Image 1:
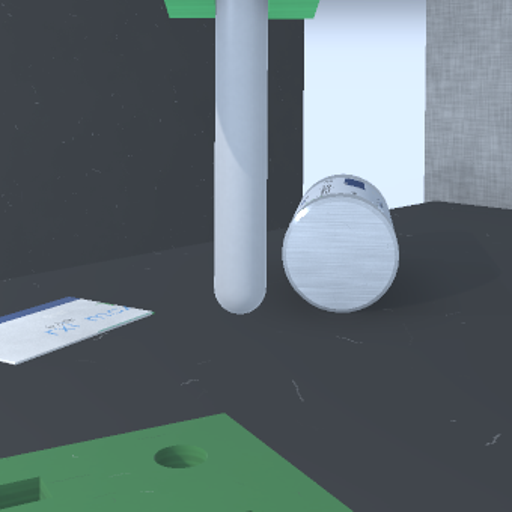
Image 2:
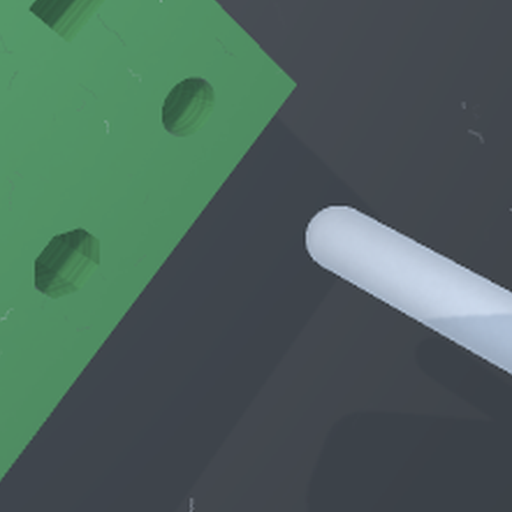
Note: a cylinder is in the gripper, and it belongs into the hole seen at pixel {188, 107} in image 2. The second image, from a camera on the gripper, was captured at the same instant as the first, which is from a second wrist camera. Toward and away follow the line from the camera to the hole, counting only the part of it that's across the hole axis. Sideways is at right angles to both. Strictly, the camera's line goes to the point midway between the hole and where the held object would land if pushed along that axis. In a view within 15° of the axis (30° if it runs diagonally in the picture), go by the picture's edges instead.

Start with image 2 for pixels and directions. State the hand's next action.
Shift the cylinder 4.9 mm toward the top of the picture and 6.5 mm nearer to the camera. Then guide it straight in.
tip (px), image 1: x=239, y=312
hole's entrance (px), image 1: x=180, y=456
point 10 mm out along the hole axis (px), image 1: x=181, y=385
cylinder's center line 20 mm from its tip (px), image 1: x=240, y=169
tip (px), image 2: x=316, y=225
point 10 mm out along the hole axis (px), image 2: x=244, y=136
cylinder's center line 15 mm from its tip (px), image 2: x=412, y=278
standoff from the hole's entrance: 20.3 mm
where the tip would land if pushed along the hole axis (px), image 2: x=202, y=161
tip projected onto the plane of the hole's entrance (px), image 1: x=239, y=456
